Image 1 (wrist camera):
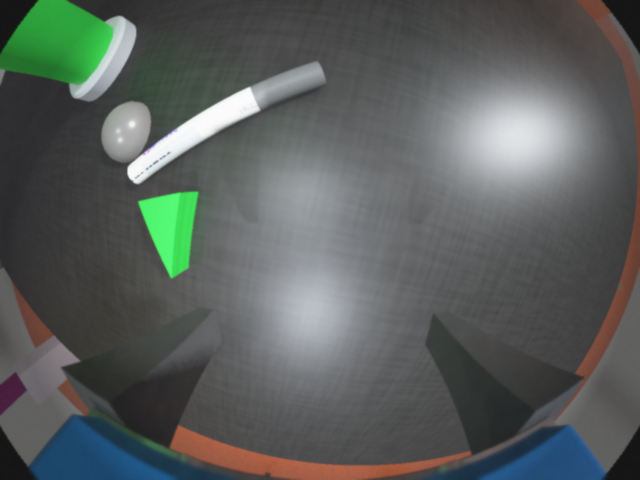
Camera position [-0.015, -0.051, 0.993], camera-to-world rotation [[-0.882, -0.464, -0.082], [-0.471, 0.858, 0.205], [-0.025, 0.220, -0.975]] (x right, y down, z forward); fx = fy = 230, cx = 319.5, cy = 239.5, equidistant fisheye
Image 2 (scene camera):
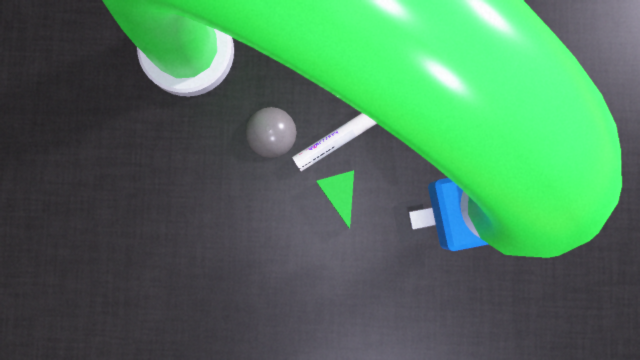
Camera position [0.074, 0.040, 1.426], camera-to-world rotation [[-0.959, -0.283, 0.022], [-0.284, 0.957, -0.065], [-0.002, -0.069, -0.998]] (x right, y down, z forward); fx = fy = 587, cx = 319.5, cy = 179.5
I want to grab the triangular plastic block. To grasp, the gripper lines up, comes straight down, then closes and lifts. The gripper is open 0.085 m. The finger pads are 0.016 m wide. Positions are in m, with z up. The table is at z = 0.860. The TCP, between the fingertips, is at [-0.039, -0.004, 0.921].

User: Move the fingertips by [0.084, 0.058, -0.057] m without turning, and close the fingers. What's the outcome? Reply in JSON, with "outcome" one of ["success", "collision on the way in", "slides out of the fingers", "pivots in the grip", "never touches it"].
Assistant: {"outcome": "never touches it"}

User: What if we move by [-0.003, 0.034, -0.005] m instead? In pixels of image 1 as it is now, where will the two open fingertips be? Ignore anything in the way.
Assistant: [212, 368] and [384, 378]

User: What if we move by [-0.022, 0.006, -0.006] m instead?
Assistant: [264, 350] and [448, 344]
